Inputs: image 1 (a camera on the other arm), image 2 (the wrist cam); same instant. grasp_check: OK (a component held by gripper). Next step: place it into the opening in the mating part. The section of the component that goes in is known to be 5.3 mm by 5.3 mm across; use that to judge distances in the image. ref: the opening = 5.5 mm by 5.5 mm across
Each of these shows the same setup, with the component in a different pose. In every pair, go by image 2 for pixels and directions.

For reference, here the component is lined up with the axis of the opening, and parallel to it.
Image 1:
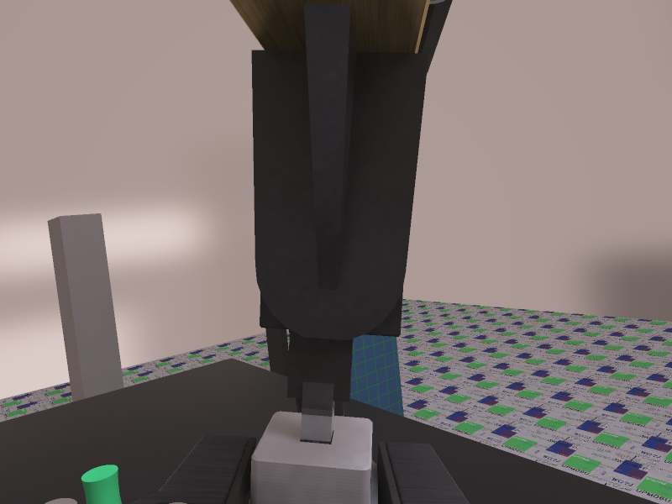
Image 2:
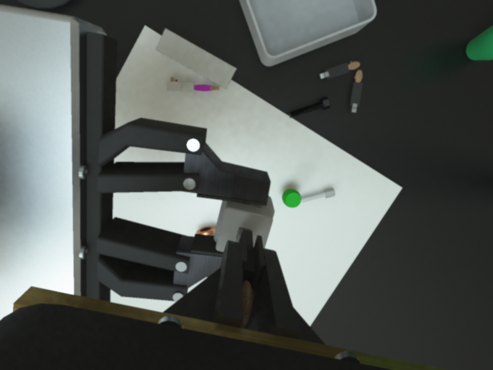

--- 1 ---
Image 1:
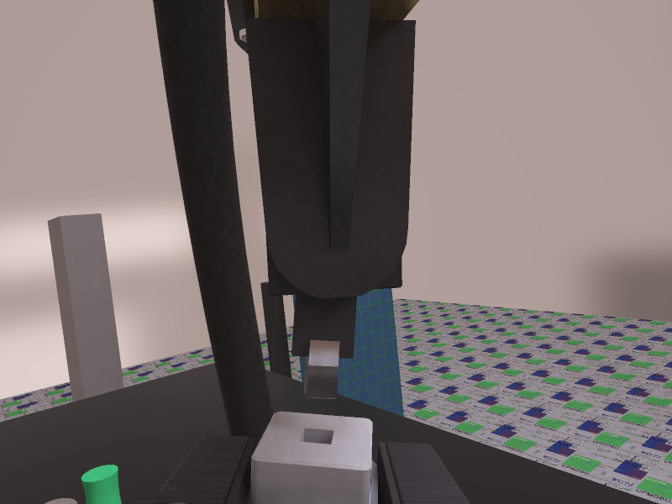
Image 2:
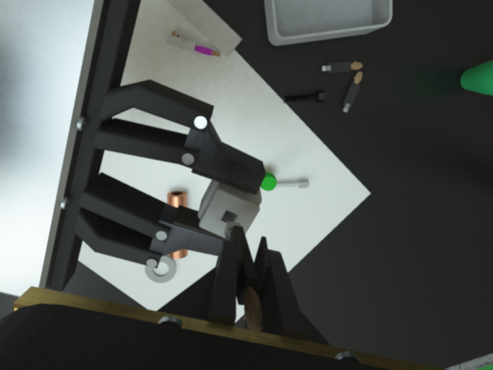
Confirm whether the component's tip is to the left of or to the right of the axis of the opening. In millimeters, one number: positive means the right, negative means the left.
1.2
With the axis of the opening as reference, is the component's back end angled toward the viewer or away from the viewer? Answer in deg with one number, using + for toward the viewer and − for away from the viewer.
-4
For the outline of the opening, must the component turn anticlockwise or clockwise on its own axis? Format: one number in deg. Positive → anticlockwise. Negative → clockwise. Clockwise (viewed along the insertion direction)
-13
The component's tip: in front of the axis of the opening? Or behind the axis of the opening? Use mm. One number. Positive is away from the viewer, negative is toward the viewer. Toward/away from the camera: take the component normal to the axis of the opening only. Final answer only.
0.5
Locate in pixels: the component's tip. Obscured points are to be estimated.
(231, 227)

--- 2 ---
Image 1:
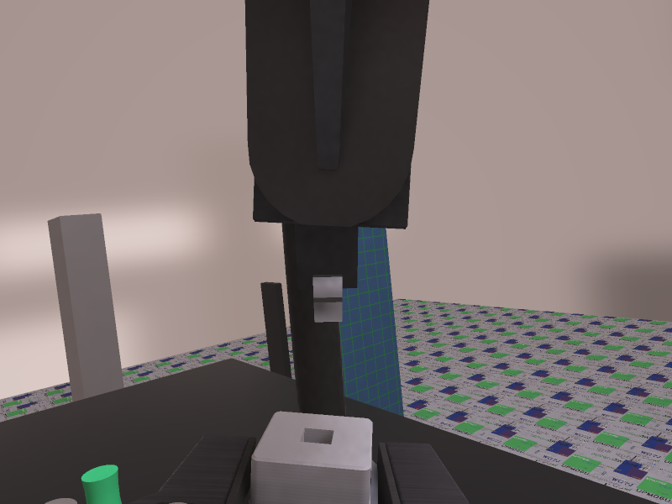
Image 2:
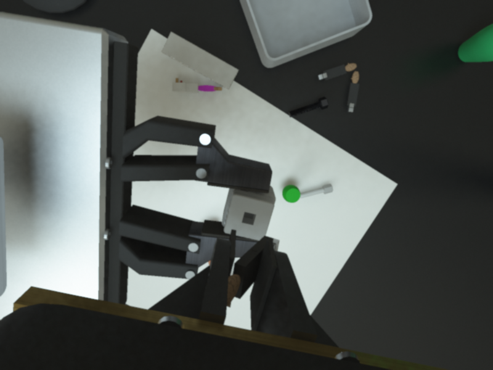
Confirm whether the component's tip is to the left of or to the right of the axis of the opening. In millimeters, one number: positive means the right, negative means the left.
8.7
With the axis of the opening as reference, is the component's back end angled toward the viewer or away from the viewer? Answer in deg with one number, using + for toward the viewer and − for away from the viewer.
10
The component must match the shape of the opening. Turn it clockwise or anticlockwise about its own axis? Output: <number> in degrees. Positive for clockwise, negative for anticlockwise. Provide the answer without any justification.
6
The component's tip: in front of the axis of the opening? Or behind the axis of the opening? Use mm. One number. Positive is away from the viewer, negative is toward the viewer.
3.4
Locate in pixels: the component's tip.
(272, 244)
